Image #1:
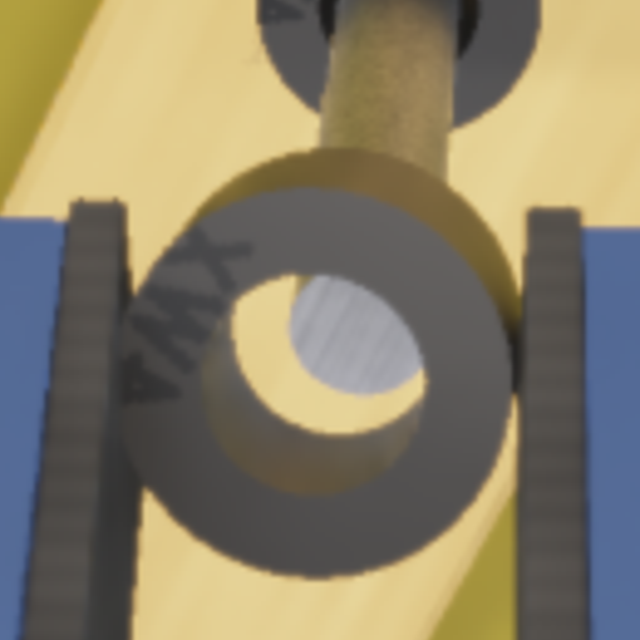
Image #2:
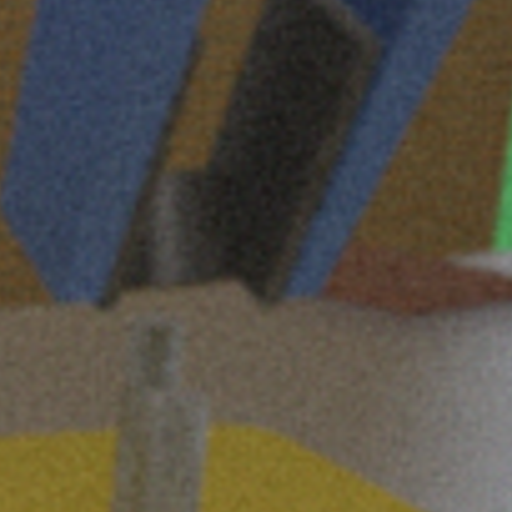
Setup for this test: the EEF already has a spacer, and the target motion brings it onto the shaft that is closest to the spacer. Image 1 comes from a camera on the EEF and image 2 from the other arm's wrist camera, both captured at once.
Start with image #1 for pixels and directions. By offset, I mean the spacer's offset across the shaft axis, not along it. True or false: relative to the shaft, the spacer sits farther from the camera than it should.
False
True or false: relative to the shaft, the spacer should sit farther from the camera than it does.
True
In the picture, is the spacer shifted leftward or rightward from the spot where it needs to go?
It's shifted leftward.
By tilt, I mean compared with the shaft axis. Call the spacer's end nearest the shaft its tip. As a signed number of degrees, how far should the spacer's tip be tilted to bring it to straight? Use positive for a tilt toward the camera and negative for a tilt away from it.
+14°
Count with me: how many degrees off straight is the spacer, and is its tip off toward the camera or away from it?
14 degrees, away from the camera.
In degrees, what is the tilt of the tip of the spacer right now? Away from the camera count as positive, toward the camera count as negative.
+14°
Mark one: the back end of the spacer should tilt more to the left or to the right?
right
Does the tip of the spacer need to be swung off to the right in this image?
No.
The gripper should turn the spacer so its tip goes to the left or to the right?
So the tip goes to the left.
